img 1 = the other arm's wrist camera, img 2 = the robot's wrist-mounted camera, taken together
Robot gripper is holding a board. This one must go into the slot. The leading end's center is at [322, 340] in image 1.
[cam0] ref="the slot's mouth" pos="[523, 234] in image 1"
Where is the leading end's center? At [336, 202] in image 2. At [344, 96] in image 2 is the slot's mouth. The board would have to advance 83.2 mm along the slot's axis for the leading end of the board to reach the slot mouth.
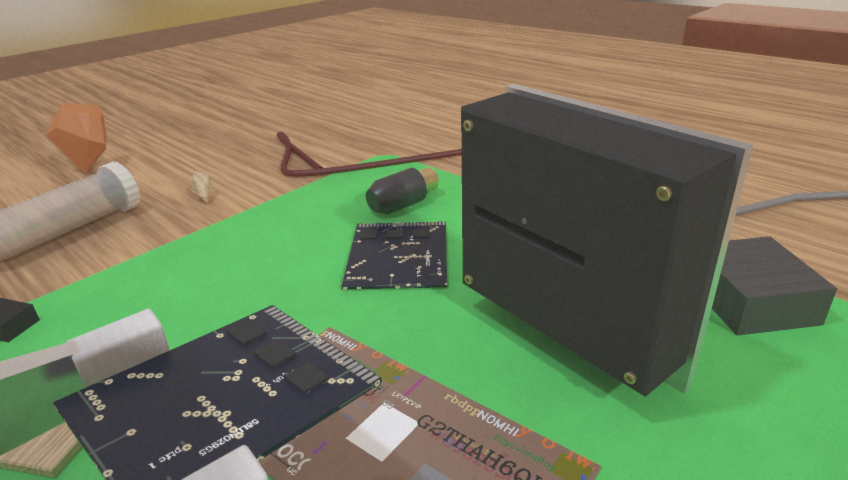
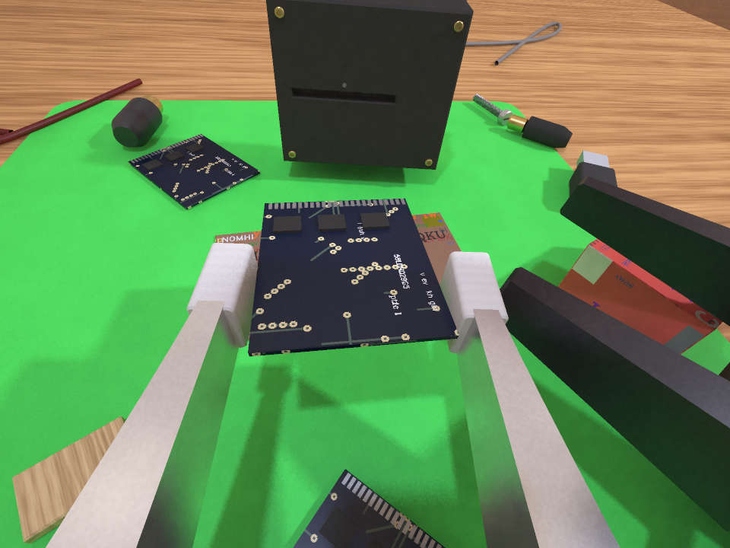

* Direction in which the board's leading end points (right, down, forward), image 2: [-0.13, -0.68, 0.72]

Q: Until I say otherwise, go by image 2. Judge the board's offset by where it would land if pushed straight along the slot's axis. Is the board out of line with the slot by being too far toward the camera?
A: No

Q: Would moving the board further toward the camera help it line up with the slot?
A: Yes

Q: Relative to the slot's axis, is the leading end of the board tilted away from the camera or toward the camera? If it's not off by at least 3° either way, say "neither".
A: Away

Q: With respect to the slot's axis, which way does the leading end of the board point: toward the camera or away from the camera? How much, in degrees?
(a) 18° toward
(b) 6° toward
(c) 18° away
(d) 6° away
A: d
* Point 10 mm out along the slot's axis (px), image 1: [504, 243]
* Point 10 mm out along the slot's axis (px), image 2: [343, 105]
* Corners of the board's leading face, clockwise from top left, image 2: [266, 202], [403, 198], [403, 202], [266, 206]
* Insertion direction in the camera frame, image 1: [0.78, -0.35, 0.53]
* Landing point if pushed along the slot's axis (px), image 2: [345, 99]
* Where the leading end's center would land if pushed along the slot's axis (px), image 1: [524, 238]

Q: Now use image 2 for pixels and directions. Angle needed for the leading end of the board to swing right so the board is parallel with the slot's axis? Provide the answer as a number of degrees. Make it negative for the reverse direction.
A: 7
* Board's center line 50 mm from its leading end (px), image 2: [352, 309]
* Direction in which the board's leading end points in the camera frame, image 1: [0.69, -0.31, 0.66]
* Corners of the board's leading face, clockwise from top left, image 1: [273, 305], [380, 376], [381, 381], [274, 309]

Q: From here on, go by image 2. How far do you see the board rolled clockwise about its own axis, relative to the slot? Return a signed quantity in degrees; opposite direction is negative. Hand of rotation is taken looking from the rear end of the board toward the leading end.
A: -1

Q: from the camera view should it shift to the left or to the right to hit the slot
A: to the left

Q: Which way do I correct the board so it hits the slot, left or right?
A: left

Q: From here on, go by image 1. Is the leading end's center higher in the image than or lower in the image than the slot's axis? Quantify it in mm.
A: Lower, 2 mm

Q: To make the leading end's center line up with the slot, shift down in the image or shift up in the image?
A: Up
